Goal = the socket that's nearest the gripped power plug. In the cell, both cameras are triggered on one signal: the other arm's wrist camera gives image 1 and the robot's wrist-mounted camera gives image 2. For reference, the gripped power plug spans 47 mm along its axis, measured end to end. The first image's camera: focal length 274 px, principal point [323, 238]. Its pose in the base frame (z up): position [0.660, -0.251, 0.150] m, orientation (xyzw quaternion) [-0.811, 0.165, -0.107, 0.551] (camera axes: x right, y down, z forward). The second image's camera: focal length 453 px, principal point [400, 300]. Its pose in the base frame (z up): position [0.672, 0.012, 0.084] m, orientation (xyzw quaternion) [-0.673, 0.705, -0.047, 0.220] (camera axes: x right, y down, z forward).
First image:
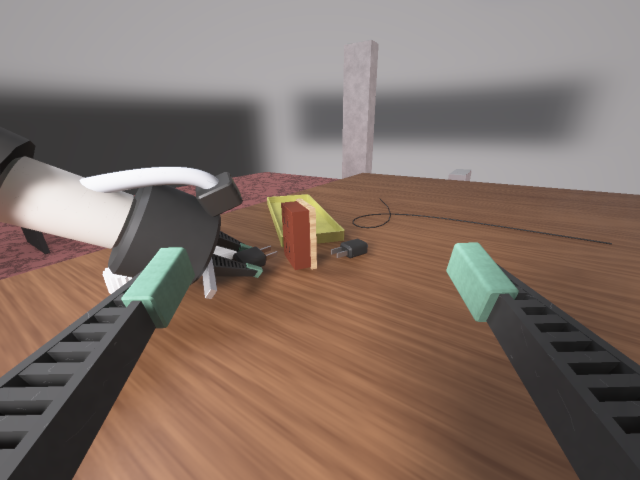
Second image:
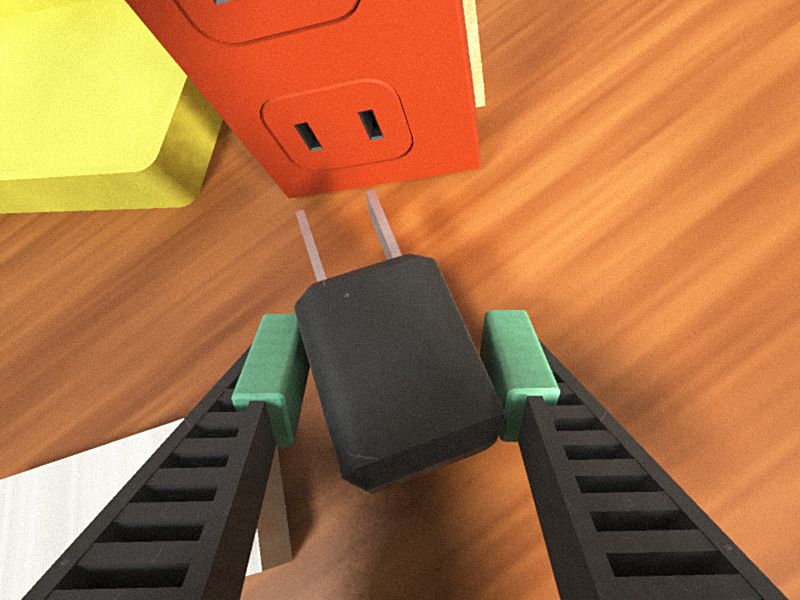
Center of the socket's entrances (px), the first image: [287, 247]
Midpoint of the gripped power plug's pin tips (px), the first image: [273, 250]
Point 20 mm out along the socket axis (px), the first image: [271, 250]
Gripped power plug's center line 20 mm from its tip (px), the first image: [258, 256]
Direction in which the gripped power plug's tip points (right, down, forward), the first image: [0.73, -0.28, 0.62]
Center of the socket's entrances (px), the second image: [339, 131]
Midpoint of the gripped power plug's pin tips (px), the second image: [336, 209]
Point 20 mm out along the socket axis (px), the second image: [333, 222]
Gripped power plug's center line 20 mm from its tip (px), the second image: [371, 304]
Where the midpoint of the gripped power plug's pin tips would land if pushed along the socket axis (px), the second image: [341, 136]
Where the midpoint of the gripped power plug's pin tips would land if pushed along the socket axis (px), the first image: [287, 248]
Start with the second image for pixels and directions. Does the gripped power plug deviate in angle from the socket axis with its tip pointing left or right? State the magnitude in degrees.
19 degrees left
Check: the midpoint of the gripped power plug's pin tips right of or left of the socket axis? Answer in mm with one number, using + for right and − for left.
0.4
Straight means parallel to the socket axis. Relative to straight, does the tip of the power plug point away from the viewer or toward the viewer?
away
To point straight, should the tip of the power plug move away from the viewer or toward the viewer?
toward
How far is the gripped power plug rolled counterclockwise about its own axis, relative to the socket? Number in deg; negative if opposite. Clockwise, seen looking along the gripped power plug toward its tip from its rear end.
-15
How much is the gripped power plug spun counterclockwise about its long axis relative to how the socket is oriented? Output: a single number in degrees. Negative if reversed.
-15
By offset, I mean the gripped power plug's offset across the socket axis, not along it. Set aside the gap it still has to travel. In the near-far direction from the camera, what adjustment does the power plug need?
Move it nearer the camera.
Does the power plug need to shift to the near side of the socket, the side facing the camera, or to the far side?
near
